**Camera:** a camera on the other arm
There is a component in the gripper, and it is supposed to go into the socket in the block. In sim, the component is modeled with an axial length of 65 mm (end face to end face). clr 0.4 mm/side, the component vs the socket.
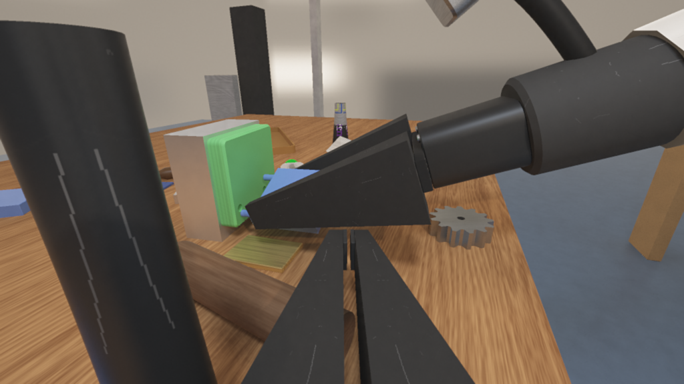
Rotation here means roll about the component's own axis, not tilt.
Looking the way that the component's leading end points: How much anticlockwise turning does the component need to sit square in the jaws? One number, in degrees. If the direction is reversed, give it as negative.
-24
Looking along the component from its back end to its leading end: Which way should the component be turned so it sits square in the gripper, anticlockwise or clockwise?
Clockwise
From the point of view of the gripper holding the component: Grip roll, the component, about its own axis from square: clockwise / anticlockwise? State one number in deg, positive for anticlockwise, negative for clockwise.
24
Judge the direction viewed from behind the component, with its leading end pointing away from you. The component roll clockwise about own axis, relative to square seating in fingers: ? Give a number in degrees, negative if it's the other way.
-24
